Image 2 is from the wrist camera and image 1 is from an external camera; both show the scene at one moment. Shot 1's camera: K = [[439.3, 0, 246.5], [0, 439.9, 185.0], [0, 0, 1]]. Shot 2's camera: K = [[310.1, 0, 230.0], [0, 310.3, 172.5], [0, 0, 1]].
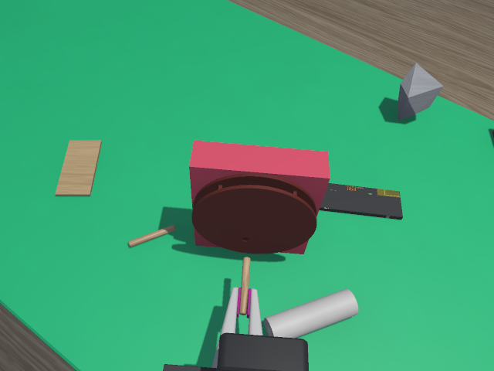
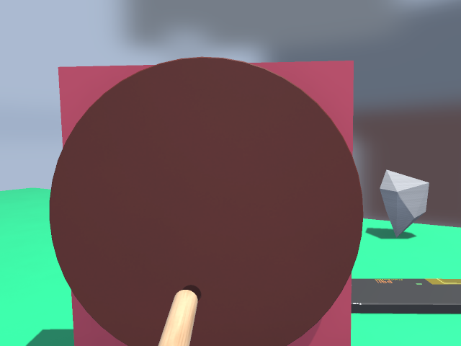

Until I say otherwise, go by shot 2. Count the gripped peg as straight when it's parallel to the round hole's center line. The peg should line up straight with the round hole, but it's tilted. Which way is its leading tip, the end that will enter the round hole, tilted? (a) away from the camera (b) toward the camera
b
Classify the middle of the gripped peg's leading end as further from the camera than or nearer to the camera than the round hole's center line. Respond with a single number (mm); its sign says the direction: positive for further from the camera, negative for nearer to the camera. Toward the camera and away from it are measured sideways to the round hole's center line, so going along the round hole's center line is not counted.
-10.2
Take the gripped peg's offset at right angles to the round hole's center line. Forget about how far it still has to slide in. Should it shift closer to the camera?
No
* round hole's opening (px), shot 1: [245, 239]
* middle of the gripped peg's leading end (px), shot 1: [246, 258]
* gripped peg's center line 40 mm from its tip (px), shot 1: [243, 304]
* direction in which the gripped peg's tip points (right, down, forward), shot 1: [0.06, -0.85, 0.53]
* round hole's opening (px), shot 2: [191, 294]
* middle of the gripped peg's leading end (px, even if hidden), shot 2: [186, 299]
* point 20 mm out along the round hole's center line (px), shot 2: [181, 328]
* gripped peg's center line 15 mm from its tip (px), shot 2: [176, 337]
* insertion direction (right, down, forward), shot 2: [0.01, -0.07, 1.00]
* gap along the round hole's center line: 23.4 mm
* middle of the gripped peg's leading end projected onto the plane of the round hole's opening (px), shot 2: [196, 266]
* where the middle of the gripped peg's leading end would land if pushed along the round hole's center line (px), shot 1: [248, 234]
